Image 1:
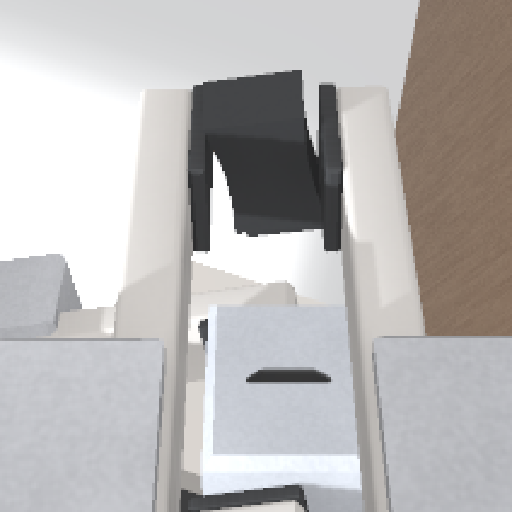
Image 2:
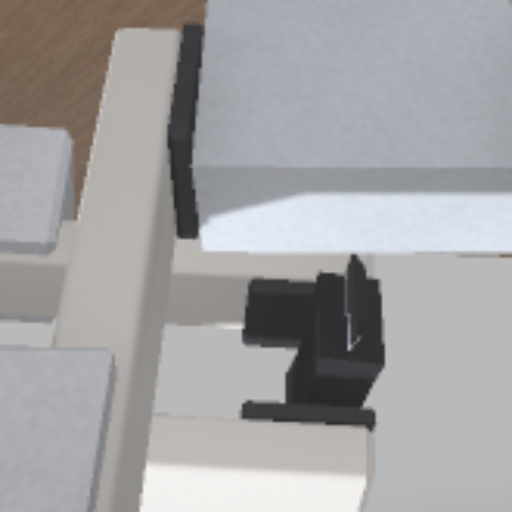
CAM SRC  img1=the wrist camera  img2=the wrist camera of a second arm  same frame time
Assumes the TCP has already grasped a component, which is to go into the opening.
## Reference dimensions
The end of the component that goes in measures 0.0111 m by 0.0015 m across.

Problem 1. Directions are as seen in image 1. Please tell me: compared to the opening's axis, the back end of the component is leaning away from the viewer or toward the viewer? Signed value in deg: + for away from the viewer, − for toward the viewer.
-13
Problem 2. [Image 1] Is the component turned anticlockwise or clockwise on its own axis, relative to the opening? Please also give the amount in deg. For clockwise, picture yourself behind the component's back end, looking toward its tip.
clockwise, 1°
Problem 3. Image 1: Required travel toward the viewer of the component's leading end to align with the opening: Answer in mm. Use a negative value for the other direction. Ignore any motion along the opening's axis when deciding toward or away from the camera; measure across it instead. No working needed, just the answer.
0.3
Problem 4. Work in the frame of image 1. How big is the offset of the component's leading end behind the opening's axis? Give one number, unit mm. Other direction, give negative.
0.3
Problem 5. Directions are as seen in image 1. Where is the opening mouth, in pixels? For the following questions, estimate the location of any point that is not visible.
(288, 375)
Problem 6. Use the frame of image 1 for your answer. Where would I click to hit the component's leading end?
(287, 228)
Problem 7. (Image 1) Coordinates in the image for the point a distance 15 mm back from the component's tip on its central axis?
(268, 156)
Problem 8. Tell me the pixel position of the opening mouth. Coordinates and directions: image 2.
(357, 155)
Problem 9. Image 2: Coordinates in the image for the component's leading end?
(360, 288)
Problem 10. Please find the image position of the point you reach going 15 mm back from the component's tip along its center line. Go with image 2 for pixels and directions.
(333, 368)
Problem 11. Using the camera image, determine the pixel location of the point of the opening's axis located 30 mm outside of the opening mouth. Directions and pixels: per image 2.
(357, 302)
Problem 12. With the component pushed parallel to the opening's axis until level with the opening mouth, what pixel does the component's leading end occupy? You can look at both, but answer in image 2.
(360, 156)
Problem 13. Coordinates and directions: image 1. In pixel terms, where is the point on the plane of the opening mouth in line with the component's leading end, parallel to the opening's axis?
(288, 373)
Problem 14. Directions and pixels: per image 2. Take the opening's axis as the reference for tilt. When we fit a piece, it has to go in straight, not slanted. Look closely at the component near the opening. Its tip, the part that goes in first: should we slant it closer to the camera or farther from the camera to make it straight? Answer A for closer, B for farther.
A
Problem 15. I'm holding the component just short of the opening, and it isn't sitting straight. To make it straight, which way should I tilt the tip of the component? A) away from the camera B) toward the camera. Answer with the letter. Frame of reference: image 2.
B
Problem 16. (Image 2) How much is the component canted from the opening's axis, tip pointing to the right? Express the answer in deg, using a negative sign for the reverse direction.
13
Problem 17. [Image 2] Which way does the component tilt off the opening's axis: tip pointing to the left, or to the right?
right
